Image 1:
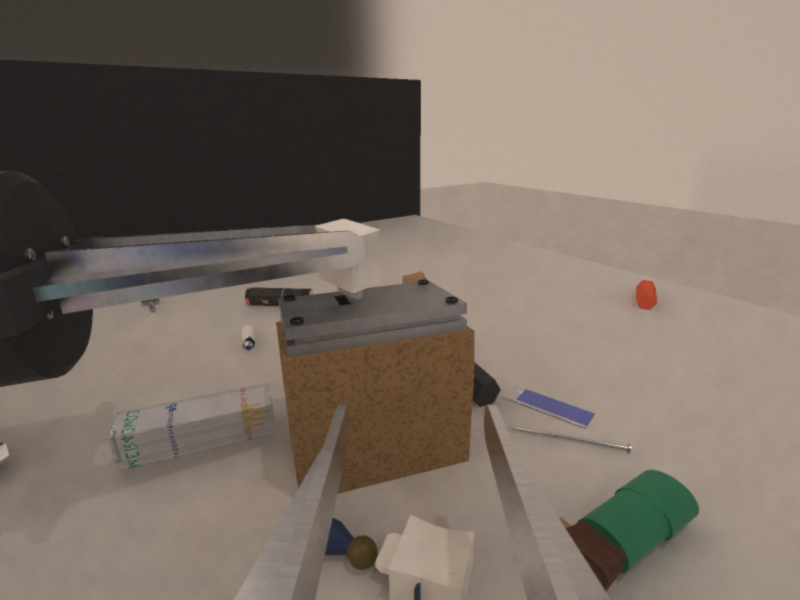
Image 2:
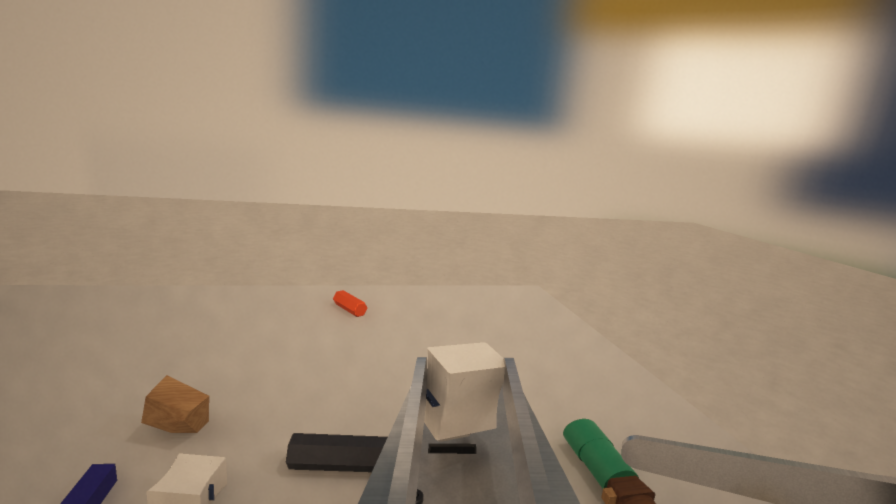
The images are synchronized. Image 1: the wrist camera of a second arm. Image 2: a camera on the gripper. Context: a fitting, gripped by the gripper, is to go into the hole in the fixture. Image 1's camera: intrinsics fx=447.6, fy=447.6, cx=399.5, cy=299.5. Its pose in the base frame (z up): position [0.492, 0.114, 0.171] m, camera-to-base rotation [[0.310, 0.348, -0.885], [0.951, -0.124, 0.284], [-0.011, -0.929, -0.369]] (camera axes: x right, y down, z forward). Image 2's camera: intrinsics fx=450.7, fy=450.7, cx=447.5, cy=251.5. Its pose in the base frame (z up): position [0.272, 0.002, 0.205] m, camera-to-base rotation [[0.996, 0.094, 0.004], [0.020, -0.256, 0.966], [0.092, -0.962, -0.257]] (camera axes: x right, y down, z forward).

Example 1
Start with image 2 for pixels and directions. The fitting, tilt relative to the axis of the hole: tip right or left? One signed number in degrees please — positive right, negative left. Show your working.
Tip at (452, 436)
30 mm back along its center line: (466, 369)
If it were straight, that would be at (452, 367)
The difference has a component of 13.9 px right
At about 2.66 px/mm, that's 13.9 / 2.66 = 5.2 mm
Its rear end leans asin(5.2 / 30) = 10° that way, so its tip points left
Final answer: -10
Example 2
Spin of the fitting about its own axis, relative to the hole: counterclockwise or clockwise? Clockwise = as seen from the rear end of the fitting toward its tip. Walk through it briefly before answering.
Across its tip, its midline runs from (437, 439) to (467, 433)
Matched to the hole, that would run from (435, 433) to (469, 439)
So it's rolled about 29° counterclockwise
Final answer: Counterclockwise
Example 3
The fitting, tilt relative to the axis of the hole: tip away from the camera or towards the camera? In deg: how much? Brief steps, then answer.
If it were straight, the fitting would be seen about 53° from end-on
It's seen about 53° from end-on
Its rear end leans 53 - 53 = 0°
Final answer: 0 degrees
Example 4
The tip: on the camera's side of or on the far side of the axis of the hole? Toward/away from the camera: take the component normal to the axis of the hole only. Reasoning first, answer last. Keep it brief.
Image 2: tip at (452, 436), hole at (452, 448)
Image 1: tip at (349, 294), hole at (342, 300)
Let g be the gap along the axis, d the offset away from image 2's camera, and s the offset to the right in image 2
s ≈ 0.1 mm
In image 2 it looks 4.3 mm out along the axis: 0.78 g + 0.62 d = 4.3
In image 1 it looks 4.0 mm across the axis (right is positive): 0.98 d + 0.18 s = 4.0
Solving: g = 2.3 mm, d = 4.1 mm
Final answer: Far side
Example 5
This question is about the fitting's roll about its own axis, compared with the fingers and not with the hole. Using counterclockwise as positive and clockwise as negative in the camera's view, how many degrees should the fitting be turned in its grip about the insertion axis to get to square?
-29°
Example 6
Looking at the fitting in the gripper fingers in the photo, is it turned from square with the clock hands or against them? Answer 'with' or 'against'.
against
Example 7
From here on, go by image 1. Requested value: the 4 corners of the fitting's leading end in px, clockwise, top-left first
(339, 291), (343, 290), (361, 298), (356, 299)
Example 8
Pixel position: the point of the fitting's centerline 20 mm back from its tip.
(348, 258)
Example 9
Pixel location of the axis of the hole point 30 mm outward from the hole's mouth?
(337, 241)
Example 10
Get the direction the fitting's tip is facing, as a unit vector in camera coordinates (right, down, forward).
[-0.01, 0.90, 0.44]
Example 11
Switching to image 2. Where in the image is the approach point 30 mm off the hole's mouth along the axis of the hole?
(452, 378)
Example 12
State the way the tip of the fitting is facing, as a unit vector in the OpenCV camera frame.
[-0.17, 0.95, 0.26]
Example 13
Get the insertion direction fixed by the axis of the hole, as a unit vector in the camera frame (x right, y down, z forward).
[0.00, 0.97, 0.26]
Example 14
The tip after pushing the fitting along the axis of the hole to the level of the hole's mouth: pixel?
(452, 441)
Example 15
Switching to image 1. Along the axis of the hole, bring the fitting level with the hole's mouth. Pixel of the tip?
(350, 299)
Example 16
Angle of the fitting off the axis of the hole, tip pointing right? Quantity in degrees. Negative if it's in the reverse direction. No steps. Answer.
-2
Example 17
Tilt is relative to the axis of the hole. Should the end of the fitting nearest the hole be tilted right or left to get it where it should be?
right
